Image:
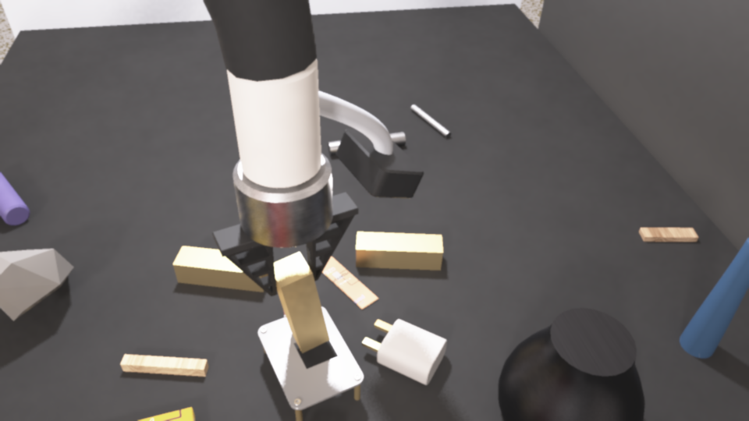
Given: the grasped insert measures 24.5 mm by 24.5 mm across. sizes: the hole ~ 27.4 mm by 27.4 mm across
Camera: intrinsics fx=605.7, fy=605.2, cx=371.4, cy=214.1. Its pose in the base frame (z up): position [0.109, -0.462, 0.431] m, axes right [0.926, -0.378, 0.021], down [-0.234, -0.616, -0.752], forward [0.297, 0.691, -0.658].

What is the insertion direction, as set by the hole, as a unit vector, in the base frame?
[0.00, 0.00, -1.00]
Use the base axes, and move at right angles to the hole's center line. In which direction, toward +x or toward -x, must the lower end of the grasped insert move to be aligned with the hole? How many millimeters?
1 mm +x
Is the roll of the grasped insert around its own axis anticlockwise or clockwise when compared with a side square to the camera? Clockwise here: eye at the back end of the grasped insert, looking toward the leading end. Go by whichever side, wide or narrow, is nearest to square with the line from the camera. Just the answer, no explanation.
anticlockwise
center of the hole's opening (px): [315, 349]
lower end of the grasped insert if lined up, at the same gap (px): [315, 346]
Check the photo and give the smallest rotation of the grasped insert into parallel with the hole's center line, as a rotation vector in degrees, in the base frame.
[0, 8, 0]
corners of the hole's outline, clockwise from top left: [293, 343], [324, 331], [338, 356], [306, 369]
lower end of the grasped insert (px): [310, 335]
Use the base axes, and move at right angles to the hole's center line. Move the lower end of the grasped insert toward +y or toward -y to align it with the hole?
-y
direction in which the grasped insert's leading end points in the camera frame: [0.10, 0.71, 0.70]
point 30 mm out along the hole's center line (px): [314, 326]
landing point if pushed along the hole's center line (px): [310, 338]
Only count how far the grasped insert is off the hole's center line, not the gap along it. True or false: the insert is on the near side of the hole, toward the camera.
False
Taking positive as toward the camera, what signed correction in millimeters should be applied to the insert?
+12 mm
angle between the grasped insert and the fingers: 8 deg
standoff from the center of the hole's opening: 4 mm
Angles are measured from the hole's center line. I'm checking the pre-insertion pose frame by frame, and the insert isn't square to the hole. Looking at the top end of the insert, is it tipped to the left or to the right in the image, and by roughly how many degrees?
To the left, about 7°
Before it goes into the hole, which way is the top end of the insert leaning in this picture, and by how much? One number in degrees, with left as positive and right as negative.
7°
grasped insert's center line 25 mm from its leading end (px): [304, 317]
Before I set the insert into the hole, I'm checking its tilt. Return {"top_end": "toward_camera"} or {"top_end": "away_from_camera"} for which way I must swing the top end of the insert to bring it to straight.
{"top_end": "away_from_camera"}
